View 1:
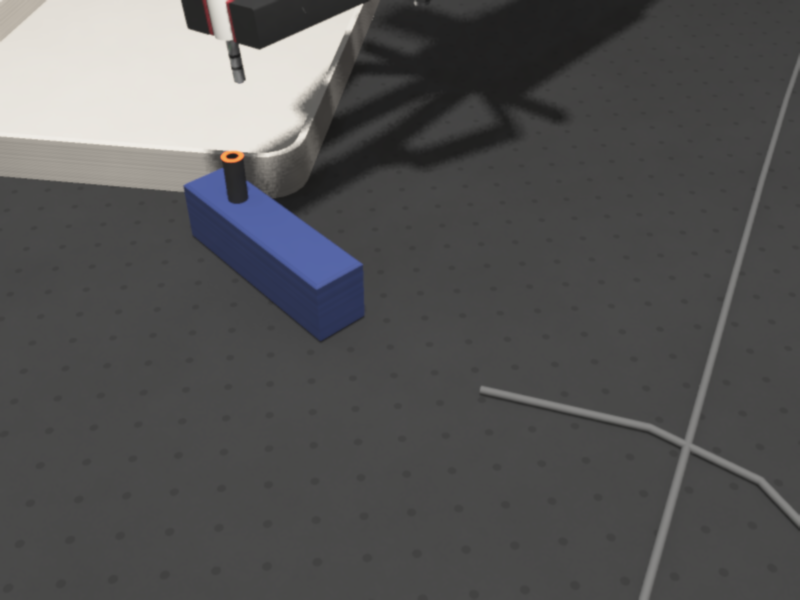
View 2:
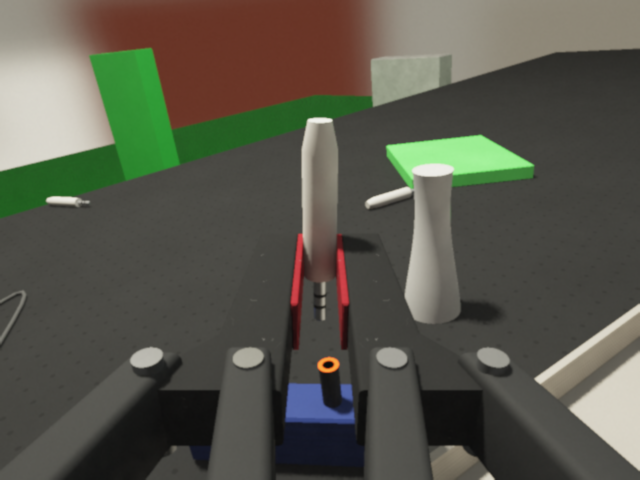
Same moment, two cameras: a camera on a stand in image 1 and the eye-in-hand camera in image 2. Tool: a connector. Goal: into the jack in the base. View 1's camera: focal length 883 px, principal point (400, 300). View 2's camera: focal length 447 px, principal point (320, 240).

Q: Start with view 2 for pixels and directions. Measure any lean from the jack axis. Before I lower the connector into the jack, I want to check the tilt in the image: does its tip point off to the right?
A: No

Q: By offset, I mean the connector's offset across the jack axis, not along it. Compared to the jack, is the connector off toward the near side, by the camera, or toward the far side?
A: Toward the near side, 6 mm.

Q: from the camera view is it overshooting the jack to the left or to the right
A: to the left
